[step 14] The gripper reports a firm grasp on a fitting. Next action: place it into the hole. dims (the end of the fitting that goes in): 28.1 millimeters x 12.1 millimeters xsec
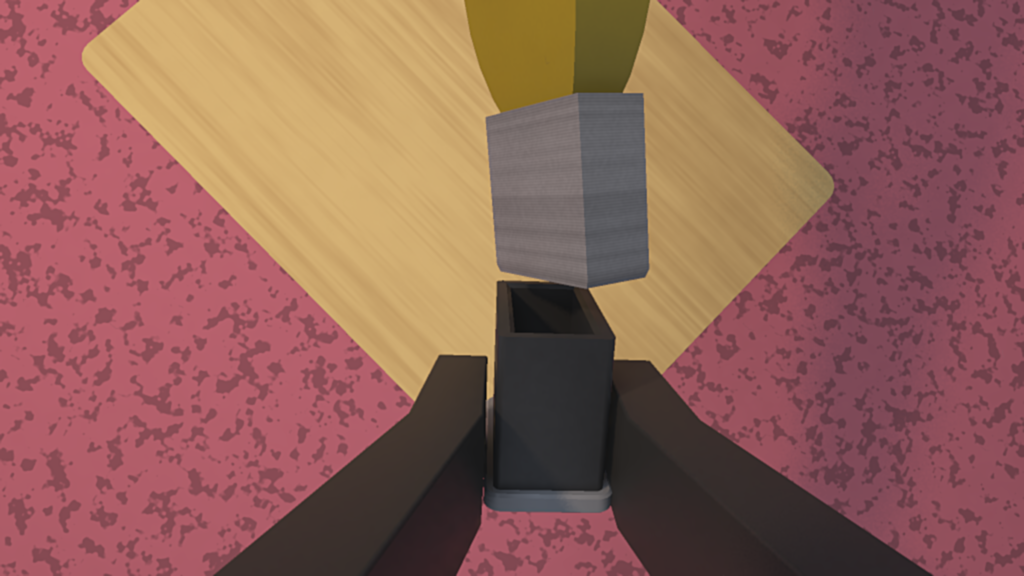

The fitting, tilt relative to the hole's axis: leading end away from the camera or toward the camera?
toward
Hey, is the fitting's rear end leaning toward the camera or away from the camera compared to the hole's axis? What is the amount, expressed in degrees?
away, 4 degrees
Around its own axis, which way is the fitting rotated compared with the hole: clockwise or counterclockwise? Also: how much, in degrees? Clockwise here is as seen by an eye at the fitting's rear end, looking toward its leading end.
counterclockwise, 29 degrees
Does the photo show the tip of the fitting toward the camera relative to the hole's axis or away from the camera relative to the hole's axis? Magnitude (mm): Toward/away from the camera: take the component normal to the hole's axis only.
toward, 0.9 mm
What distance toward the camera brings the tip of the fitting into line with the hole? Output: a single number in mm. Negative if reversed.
-0.9
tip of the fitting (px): (566, 274)
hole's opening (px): (548, 305)
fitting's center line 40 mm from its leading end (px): (552, 30)
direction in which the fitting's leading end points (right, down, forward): [0.07, 0.98, 0.18]
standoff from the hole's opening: 6.1 mm
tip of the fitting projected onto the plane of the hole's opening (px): (564, 307)
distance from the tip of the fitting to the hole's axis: 3.1 mm
